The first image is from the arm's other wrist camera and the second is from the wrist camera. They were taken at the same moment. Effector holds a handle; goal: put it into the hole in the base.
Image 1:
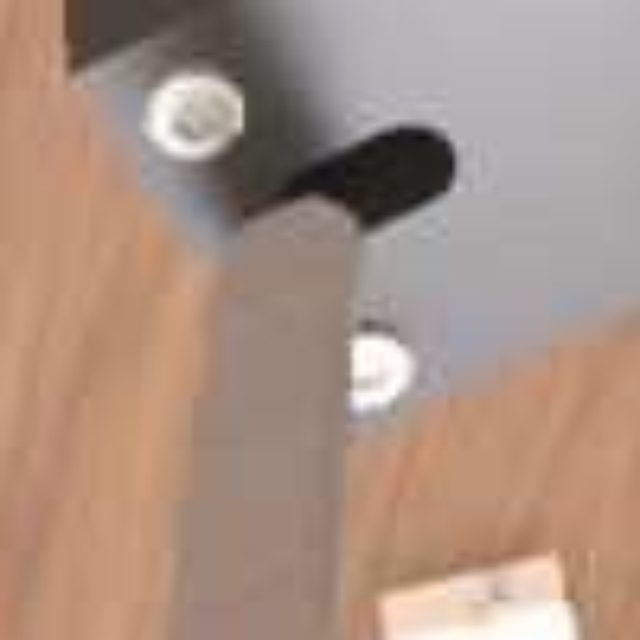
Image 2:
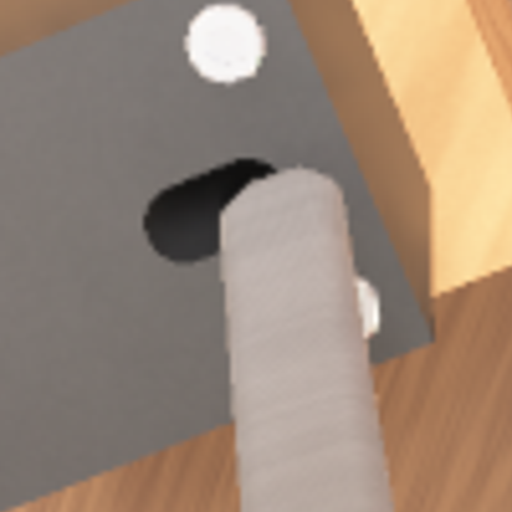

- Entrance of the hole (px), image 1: [366, 187]
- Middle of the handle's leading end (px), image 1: [289, 225]
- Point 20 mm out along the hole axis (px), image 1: [397, 395]
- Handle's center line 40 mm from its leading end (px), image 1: [255, 565]
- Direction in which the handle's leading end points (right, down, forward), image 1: [0.10, -0.56, 0.82]
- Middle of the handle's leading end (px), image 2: [278, 189]
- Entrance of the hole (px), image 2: [216, 211]
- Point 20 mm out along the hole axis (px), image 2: [196, 283]
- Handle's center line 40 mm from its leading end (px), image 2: [310, 457]
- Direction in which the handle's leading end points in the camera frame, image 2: [-0.08, -0.56, 0.83]
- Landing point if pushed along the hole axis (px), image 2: [279, 188]
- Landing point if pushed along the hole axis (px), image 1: [288, 221]
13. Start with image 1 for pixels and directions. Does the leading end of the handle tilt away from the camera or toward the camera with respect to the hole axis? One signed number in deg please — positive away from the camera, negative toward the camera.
11
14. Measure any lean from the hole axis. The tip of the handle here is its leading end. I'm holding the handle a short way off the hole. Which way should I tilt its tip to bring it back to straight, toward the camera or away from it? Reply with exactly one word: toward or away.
toward
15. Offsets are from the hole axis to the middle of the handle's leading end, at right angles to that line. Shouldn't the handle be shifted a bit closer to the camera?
Yes
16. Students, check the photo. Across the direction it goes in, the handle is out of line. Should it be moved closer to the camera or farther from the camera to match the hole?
Closer
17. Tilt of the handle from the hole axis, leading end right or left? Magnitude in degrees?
Right, 5°
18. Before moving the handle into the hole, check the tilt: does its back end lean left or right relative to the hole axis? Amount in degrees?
Left, 5°
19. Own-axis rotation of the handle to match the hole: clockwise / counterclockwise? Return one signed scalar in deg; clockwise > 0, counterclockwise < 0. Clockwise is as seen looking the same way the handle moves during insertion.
-3
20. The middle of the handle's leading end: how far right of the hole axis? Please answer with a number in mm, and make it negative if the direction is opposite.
-5
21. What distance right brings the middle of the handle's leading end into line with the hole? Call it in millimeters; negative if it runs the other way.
5
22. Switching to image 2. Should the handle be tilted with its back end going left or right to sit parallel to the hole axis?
Left
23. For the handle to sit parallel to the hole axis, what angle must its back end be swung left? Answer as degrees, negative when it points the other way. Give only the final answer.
6
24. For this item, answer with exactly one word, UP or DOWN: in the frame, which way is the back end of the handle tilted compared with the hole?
DOWN
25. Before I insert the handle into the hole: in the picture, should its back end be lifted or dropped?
Lifted
